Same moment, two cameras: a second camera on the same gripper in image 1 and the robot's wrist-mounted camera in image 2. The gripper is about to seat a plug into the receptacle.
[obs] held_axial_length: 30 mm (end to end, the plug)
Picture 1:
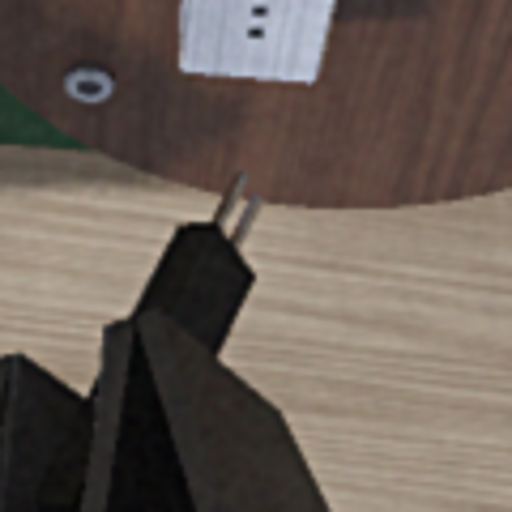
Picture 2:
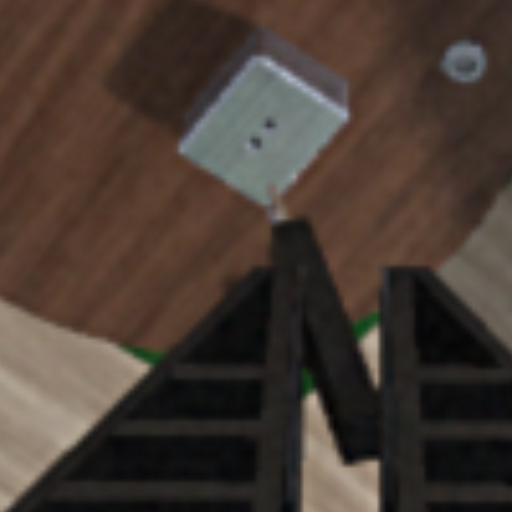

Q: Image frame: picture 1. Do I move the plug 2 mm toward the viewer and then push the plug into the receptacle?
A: No. Swing the plug's rear end 21° to the right, pivoting on its tip. Roll it 37° clockwise, as seen from its rear end. Then make that move, and slide it straight in.
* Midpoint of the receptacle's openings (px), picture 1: (258, 22)
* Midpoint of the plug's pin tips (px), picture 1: (250, 186)
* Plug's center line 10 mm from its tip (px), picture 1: (197, 289)
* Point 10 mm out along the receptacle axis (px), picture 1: (256, 121)
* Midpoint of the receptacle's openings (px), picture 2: (262, 134)
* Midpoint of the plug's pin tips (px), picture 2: (270, 198)
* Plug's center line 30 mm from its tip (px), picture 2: (365, 440)
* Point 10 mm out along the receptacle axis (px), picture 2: (258, 186)
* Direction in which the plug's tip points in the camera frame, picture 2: [-0.30, -0.63, 0.72]
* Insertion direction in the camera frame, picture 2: [0.00, -0.49, 0.87]
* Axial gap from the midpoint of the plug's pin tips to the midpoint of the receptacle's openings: 15 mm
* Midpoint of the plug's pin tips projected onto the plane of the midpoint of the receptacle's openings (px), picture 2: (276, 121)
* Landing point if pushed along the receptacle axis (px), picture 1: (252, 40)

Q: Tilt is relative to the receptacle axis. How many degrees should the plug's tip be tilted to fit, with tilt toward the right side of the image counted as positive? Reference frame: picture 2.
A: 18°

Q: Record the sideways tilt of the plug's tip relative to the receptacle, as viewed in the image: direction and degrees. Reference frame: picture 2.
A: Left, 18°
